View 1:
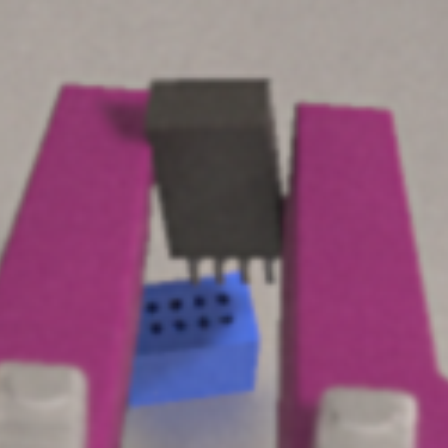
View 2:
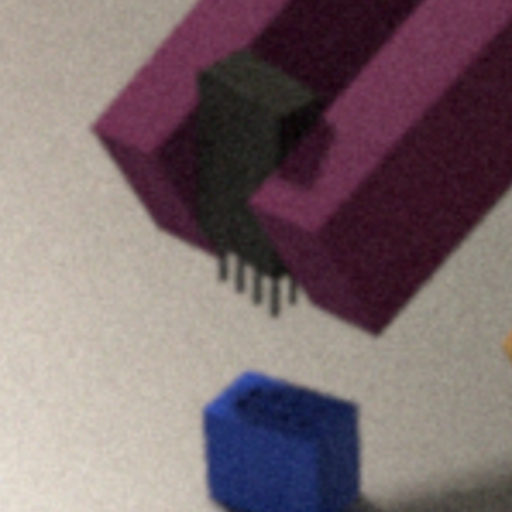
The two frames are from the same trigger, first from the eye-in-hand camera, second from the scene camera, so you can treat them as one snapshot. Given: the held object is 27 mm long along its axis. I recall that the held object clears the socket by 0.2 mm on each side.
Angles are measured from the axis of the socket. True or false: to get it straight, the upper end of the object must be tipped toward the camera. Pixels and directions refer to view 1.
True

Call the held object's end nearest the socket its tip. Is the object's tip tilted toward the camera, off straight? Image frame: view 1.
Yes.

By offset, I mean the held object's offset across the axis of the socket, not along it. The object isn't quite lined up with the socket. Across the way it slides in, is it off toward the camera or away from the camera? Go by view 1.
toward

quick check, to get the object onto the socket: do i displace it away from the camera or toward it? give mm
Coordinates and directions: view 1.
away from the camera, 2 mm

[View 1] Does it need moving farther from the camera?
Yes.

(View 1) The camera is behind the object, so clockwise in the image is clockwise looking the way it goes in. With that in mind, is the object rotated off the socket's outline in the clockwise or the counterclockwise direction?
It's rotated off in the clockwise direction.

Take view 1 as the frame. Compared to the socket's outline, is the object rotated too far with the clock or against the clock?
with

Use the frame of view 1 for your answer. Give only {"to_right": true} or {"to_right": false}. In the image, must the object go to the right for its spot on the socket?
{"to_right": false}

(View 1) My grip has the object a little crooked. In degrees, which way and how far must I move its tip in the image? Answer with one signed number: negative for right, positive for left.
8°

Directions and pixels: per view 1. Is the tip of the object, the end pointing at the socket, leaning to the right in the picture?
Yes
